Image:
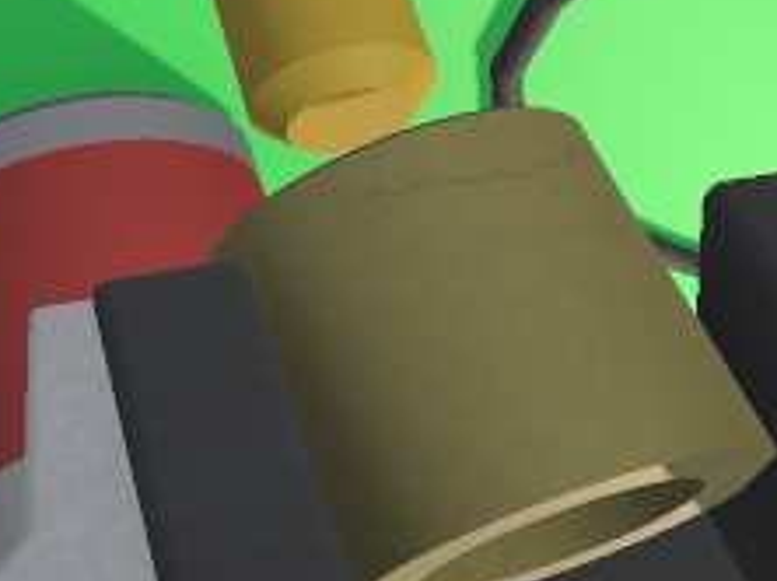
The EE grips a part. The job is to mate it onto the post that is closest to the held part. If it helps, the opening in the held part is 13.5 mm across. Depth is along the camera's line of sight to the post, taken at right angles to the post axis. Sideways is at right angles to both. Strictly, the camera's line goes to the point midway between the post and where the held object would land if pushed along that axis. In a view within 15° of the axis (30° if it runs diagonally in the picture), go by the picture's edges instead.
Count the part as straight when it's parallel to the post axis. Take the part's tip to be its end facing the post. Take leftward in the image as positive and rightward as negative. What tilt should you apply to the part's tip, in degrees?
-8°
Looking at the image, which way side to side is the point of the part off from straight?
Left
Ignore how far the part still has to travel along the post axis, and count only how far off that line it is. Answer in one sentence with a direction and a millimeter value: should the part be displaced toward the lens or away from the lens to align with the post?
It should be displaced 2 mm away from the lens.
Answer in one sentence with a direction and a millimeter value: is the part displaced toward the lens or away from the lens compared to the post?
It is displaced 2 mm toward the lens.
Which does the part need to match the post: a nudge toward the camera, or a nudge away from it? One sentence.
It needs a nudge away from the camera.
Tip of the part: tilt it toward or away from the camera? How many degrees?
Away, 6°
